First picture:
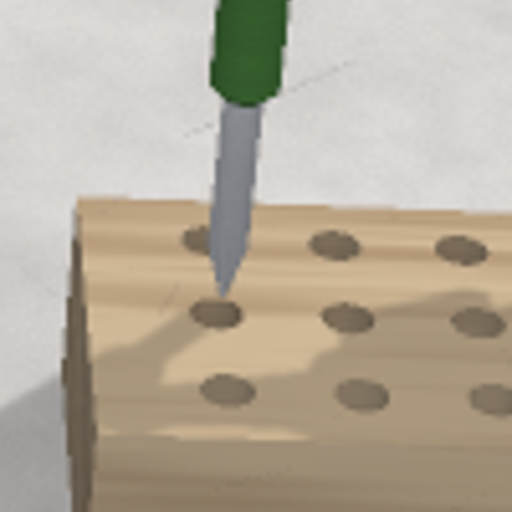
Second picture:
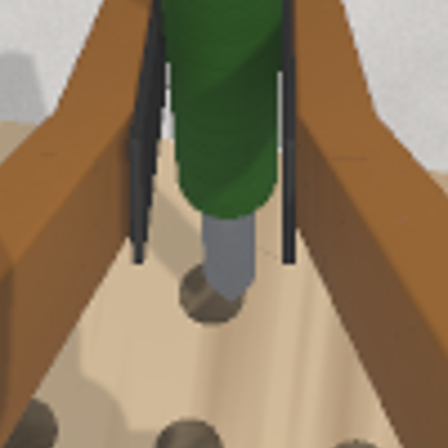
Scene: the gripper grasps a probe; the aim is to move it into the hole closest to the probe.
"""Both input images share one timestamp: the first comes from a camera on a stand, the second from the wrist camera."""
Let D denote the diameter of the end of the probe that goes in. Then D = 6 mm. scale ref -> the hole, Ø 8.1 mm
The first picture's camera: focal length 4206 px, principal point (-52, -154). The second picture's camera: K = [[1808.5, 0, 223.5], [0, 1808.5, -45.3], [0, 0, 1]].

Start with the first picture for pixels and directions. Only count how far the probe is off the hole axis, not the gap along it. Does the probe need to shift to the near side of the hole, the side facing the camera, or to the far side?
near
